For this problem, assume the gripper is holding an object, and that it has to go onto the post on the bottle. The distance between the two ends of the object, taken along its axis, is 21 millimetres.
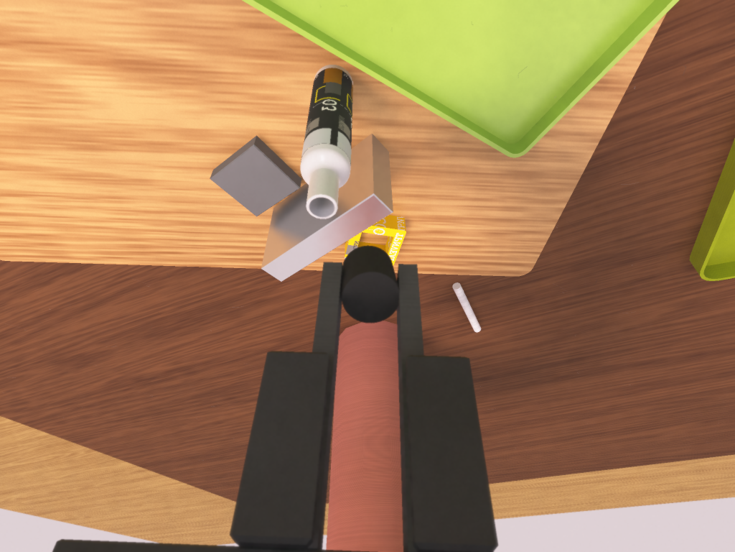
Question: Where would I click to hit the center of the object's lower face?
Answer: (367, 268)
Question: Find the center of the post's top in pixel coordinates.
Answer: (321, 207)
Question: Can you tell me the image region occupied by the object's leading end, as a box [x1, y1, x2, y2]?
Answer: [342, 245, 392, 291]
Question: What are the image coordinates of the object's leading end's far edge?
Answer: (366, 291)
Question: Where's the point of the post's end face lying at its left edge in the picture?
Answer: (306, 206)
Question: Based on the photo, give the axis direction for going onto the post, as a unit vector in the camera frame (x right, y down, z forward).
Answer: [0.00, -0.76, 0.65]
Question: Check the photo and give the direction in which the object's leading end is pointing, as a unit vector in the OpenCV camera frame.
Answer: [-0.04, -0.44, 0.90]
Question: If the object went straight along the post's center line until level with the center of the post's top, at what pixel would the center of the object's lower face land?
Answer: (367, 218)
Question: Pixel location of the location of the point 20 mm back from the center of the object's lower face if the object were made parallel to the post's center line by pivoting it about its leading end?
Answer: (368, 315)
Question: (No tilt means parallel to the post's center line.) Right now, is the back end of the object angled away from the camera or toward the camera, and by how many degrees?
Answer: Toward the camera, 23 degrees
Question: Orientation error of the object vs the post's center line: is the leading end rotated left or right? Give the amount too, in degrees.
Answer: Left, 1°
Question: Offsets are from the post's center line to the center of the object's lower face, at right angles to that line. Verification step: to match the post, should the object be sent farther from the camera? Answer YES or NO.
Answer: NO
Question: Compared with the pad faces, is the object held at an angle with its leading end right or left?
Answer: Left
